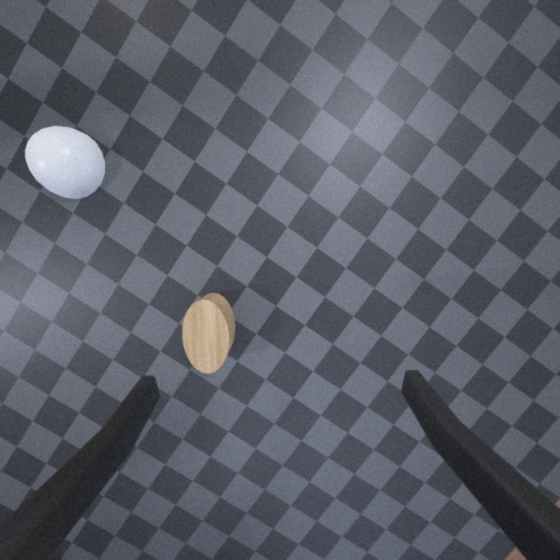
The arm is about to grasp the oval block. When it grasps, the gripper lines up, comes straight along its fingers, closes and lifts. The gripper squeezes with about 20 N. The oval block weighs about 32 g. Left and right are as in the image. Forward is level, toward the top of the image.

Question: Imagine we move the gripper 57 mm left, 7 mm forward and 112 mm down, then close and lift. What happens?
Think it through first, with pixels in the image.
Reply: Open fingertips: (149, 310) and (272, 307)
Their height above the table: 14 mm
Way in: clear.
The fingers overlap it by 19 mm from their tips.
Width at the pads: 33 mm
Once gripped, the pads press on it about 15° from head-on.
Weight: about 32 g
Center of mass: (210, 331)
The pads can hold that.
Answer: It's held firmly, and lifts cleanly.
